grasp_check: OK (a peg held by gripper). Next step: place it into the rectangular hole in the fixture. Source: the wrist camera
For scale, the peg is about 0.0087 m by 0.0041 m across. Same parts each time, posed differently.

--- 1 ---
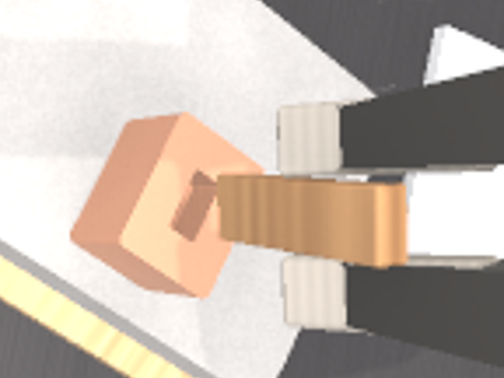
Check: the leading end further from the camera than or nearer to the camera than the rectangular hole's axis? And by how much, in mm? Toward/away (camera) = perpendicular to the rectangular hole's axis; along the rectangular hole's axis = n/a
0.0 mm
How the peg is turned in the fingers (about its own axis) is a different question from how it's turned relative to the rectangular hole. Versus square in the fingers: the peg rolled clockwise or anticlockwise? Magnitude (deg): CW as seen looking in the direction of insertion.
1.9° anticlockwise
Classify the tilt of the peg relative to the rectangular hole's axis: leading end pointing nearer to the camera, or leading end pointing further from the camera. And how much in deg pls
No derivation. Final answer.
2.2° further
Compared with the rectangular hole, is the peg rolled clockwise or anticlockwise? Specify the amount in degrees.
34.5° anticlockwise

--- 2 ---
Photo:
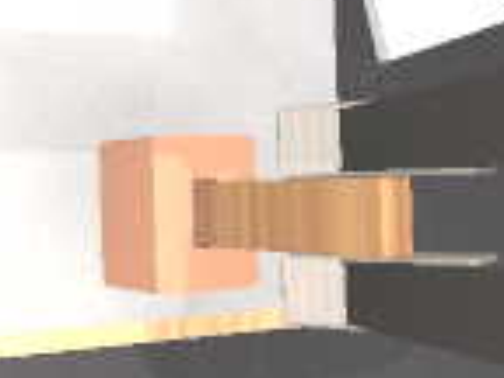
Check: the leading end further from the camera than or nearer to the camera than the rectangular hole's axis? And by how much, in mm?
0.0 mm
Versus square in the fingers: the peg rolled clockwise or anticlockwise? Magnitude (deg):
0.0°
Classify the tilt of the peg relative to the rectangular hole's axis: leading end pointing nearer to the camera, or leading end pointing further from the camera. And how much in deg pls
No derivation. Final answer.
0.0°
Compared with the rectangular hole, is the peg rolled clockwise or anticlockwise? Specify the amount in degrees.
0.0°

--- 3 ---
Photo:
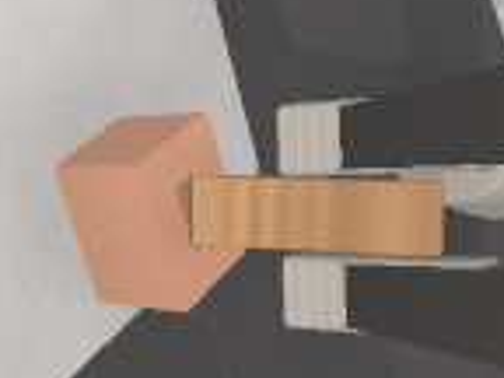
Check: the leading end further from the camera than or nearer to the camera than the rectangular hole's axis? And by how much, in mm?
2.9 mm nearer
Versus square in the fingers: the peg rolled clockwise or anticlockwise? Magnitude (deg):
1.4° anticlockwise
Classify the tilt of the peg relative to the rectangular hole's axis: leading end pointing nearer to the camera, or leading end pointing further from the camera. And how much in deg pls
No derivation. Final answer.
25.8° nearer
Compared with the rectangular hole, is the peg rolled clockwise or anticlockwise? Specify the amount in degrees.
25.5° clockwise
